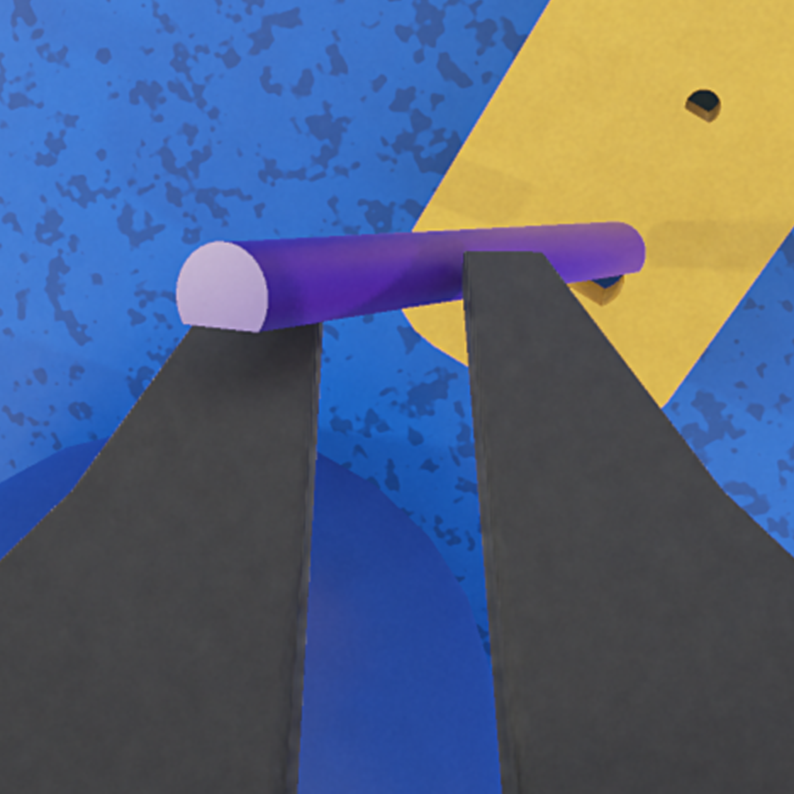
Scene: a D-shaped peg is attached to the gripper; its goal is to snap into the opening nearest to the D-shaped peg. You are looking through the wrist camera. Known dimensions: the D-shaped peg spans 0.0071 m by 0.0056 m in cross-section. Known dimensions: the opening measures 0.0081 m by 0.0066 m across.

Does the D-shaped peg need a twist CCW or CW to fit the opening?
It needs a 32° twist CW.
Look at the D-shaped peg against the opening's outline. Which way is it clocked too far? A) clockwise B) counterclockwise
B
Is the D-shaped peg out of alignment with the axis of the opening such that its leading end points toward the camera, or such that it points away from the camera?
away
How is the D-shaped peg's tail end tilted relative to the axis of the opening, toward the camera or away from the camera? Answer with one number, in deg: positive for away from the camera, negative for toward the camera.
-10
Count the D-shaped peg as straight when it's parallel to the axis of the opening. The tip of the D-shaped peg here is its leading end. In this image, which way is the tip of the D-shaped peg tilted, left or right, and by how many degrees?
Right, 18 degrees
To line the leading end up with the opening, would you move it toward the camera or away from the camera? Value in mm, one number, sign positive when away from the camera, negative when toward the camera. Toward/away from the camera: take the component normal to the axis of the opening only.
5
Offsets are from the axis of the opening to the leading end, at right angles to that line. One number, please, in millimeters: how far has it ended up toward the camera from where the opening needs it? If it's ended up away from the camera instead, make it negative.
+5 mm
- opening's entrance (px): [590, 276]
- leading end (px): [615, 252]
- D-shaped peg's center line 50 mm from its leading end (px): [421, 274]
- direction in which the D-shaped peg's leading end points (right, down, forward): [0.47, -0.07, 0.88]
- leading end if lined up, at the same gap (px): [586, 291]
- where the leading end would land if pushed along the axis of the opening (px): [618, 238]
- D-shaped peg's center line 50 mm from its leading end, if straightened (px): [585, 419]
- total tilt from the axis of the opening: 21 deg
